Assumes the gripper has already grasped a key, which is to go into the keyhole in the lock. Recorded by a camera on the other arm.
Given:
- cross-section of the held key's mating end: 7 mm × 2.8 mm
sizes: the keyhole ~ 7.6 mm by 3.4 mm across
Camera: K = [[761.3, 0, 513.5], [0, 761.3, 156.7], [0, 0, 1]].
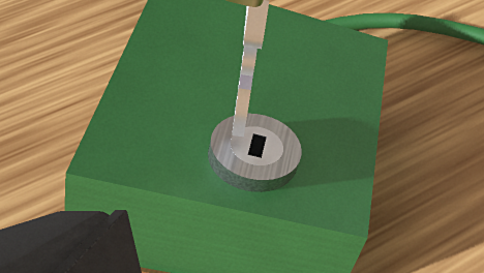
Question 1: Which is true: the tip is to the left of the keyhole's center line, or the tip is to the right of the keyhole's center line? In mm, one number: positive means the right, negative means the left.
-5

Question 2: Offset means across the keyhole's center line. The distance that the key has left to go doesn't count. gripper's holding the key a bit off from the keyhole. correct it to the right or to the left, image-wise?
to the right

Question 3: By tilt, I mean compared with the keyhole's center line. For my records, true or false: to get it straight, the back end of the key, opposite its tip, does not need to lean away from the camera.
True

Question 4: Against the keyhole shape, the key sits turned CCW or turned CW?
CCW

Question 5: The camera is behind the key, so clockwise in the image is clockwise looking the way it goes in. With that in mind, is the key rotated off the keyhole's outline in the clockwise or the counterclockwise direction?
It's rotated off in the counterclockwise direction.

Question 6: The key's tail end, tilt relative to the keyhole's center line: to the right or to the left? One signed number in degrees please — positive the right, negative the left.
-5

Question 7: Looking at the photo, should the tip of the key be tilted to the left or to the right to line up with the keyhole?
To the left.

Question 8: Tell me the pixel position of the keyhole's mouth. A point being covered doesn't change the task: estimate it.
(257, 145)

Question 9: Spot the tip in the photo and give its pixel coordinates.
(238, 133)

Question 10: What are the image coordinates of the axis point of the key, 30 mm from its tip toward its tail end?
(253, 28)

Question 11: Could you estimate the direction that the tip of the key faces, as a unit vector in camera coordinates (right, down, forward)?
[-0.31, 0.79, 0.53]

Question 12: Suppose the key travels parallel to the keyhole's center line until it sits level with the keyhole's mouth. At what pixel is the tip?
(236, 140)
